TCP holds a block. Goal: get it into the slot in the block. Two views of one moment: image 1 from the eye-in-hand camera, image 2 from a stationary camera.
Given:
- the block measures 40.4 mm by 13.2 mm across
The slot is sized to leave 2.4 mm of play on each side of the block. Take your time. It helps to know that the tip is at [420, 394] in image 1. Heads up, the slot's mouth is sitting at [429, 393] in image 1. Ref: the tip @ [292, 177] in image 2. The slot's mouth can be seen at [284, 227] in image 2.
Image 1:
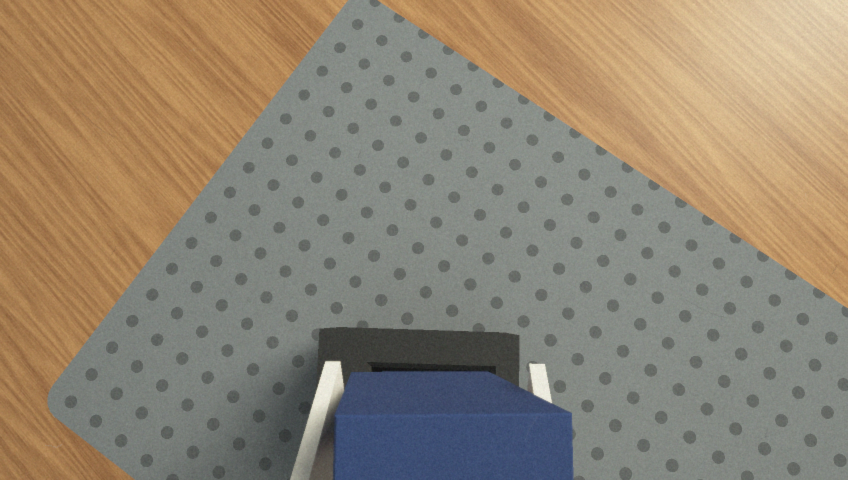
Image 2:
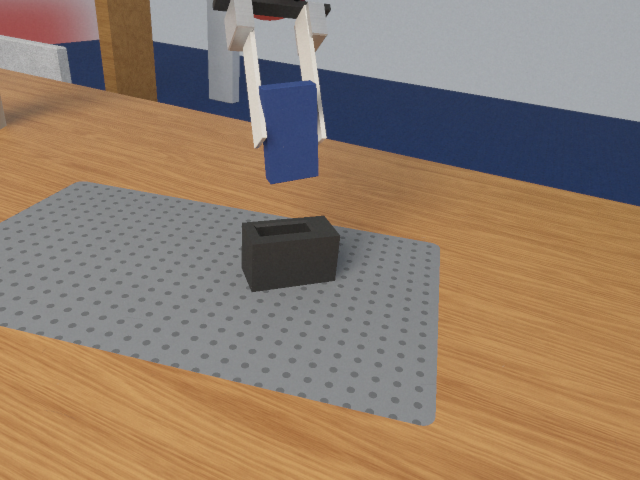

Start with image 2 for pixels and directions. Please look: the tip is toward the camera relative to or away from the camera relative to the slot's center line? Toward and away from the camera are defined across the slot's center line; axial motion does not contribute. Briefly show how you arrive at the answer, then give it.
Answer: Tip at [292, 177], slot at [284, 227]
Gap along the axis ≈ 48.6 mm
Pushed straight in, it lands at [289, 230]
Its miss has a component of 2.6 px toward the camera
Scale that way ≈ 0.54 px/mm
Offset = 2.6 / 0.54 = 4.8 mm
Answer: toward
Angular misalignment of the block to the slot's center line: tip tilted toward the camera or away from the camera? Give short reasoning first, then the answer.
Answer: If it were straight, the block would be seen about 68° from end-on
It's seen about 67° from end-on
Its back end leans 68 - 67 = 1° toward the camera, so its tip points away from the camera
Answer: away
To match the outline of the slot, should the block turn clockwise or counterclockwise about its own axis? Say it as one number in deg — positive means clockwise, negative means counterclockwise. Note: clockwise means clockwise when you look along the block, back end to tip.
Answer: 1
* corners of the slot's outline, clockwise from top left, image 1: [371, 367], [490, 371], [489, 420], [368, 416]
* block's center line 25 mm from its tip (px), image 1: [428, 408]
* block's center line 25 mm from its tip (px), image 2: [290, 147]
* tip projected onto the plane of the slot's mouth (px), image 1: [423, 377]
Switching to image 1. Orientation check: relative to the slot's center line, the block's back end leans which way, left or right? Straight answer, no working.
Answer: right
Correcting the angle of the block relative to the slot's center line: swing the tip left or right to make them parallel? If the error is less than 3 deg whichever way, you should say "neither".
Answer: right
